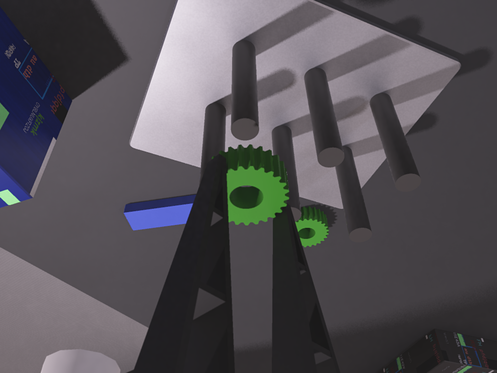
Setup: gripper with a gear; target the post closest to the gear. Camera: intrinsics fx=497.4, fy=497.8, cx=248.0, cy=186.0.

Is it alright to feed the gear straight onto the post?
Yes. It's lined up and straight, so slide it straight on.
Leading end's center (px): [245, 175]
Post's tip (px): [245, 129]
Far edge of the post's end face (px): [245, 140]
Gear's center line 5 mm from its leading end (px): [246, 186]
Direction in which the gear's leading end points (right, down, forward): [-0.03, -0.71, 0.70]
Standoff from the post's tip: 24 mm
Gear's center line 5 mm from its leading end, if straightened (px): [245, 186]
